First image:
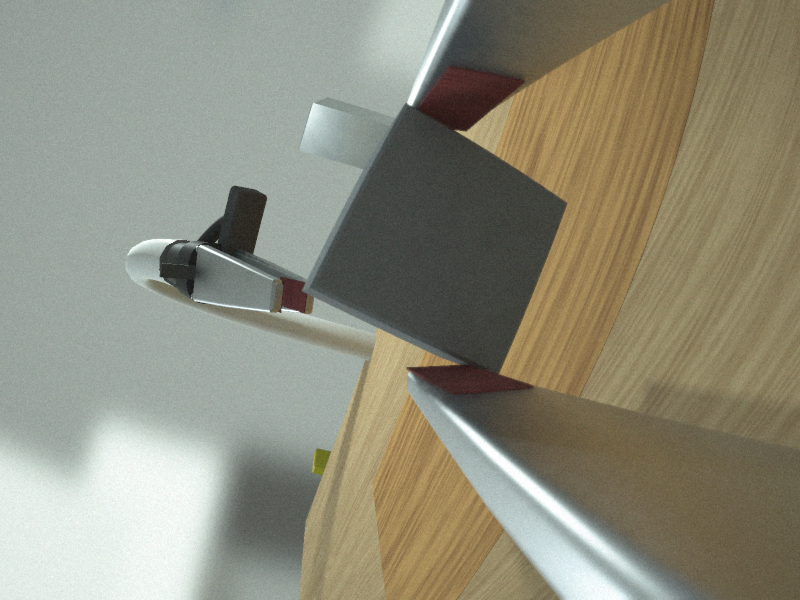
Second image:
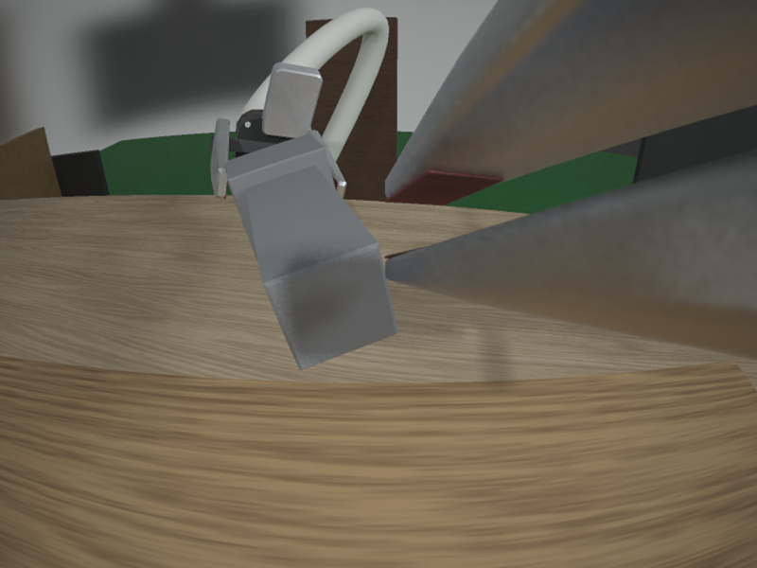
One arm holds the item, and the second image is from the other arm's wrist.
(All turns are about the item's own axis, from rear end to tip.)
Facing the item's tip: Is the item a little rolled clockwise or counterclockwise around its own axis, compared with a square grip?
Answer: counterclockwise

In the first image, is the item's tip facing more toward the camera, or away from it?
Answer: away

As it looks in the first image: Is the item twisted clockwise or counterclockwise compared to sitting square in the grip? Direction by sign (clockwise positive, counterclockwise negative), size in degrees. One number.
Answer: +25.8
